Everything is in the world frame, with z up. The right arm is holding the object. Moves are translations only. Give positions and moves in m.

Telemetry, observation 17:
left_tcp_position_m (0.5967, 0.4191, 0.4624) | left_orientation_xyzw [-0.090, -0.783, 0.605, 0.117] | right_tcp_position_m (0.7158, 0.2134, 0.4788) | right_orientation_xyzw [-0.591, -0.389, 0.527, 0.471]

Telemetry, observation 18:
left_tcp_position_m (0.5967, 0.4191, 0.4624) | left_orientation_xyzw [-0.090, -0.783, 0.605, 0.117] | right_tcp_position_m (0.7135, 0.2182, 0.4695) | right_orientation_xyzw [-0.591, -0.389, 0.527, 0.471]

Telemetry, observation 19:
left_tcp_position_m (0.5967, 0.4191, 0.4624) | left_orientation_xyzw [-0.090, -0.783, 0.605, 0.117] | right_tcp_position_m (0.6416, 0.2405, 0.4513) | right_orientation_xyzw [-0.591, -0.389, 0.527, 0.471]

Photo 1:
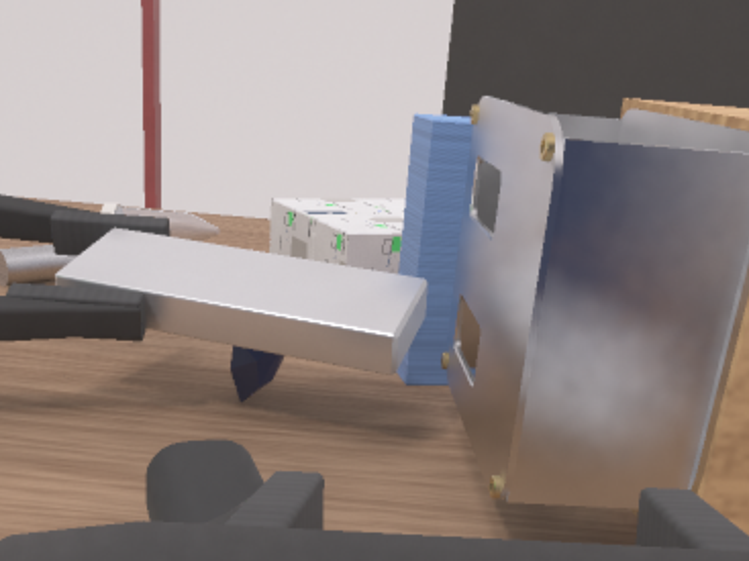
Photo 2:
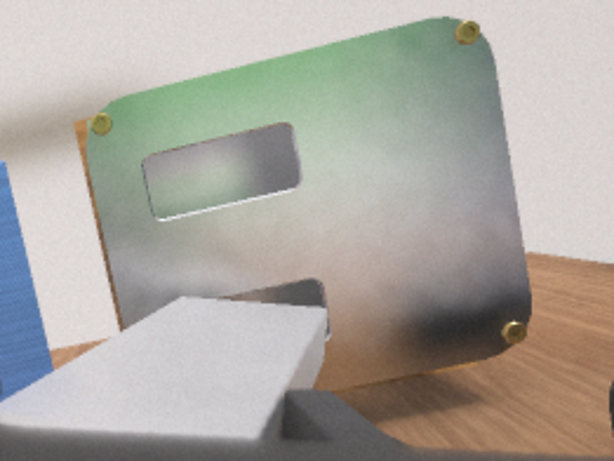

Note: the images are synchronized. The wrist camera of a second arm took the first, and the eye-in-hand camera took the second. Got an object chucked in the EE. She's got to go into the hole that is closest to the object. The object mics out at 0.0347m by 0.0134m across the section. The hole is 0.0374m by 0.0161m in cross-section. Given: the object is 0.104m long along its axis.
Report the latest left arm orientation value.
[-0.090, -0.783, 0.605, 0.117]
